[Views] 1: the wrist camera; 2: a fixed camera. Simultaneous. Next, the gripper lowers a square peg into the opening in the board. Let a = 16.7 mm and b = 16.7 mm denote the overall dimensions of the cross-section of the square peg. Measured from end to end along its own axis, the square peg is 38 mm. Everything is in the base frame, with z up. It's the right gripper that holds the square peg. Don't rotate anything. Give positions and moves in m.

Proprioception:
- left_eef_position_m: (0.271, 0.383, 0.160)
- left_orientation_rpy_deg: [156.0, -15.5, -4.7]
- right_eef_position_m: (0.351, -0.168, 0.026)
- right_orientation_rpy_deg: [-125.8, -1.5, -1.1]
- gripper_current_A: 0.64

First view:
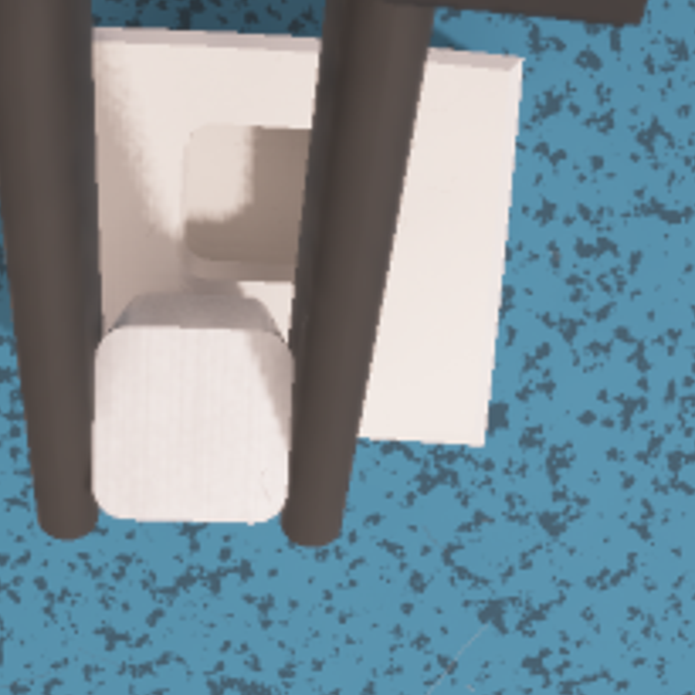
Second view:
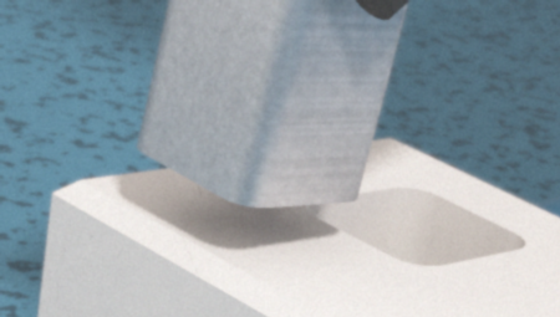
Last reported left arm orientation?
[156.0, -15.5, -4.7]

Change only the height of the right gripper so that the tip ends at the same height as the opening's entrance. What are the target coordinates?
(0.351, -0.168, 0.020)

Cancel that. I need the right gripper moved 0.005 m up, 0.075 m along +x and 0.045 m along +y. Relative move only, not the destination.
(0.075, 0.045, 0.005)
